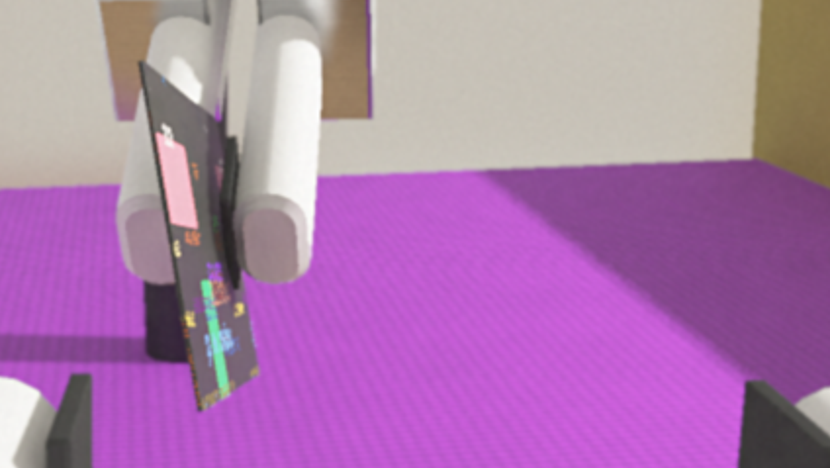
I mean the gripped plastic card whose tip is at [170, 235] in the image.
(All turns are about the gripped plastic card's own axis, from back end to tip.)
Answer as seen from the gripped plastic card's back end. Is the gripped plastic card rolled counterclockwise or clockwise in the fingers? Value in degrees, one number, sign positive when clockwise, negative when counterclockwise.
+9.9
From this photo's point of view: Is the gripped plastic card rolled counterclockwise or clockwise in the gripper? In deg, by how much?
9.9° counterclockwise
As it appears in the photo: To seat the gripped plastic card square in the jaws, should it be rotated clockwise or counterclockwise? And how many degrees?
9.9° clockwise
